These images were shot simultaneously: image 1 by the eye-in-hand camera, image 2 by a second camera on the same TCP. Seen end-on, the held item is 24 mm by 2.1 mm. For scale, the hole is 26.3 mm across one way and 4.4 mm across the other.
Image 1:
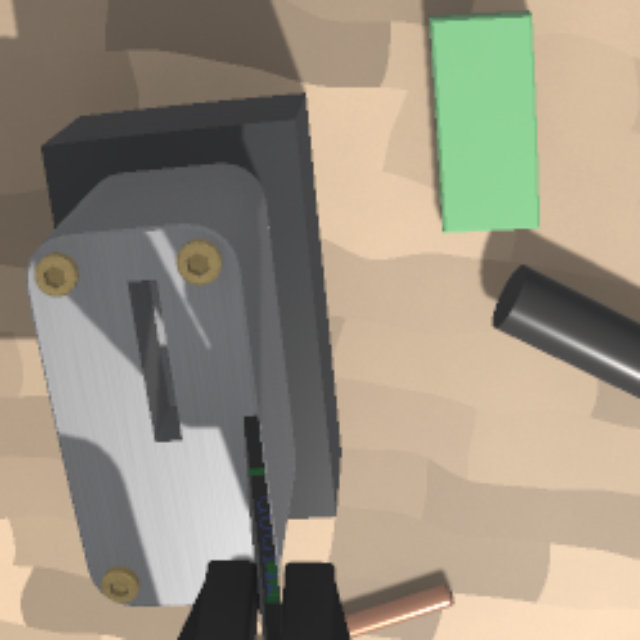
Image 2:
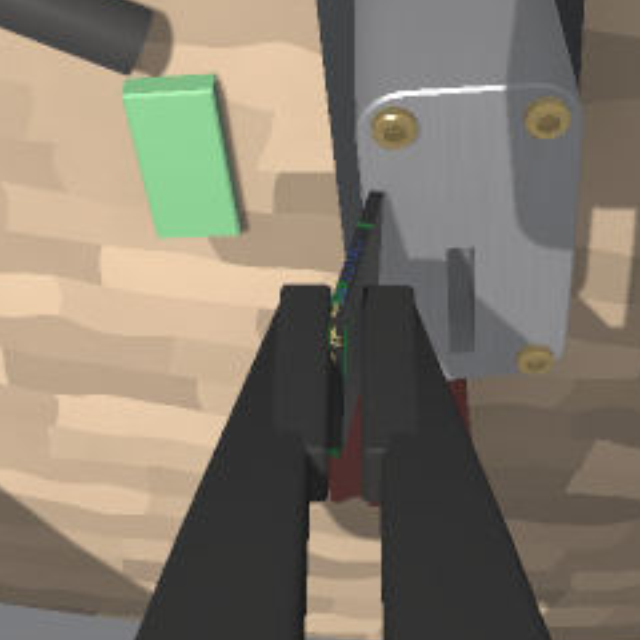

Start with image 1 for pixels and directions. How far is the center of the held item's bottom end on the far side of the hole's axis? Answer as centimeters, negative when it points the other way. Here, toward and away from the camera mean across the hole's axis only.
0.95
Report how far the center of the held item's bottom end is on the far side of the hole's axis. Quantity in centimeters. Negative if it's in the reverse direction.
0.95
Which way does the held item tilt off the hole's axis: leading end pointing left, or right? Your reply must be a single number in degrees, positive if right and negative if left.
-15
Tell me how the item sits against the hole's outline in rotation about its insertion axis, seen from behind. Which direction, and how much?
Clockwise, 5 degrees
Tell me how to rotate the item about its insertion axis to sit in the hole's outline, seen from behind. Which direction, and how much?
Counterclockwise, 5 degrees
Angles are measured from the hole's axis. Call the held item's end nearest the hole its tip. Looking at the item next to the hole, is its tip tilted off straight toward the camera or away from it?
Its tip is tilted off toward the camera.
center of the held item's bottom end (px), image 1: [254, 472]
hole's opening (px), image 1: [155, 363]
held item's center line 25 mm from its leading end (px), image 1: [269, 607]
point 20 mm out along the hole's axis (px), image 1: [127, 423]
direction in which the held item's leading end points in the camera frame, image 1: [-0.14, -0.68, 0.72]
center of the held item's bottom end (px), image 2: [373, 263]
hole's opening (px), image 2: [461, 303]
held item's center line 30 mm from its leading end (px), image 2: [338, 375]
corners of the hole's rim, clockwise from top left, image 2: [446, 248], [474, 247], [475, 352], [449, 354]
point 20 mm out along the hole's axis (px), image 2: [471, 402]
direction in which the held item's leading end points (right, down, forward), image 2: [0.13, -0.33, 0.93]
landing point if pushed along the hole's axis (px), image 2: [372, 238]
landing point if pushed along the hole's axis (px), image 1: [257, 456]
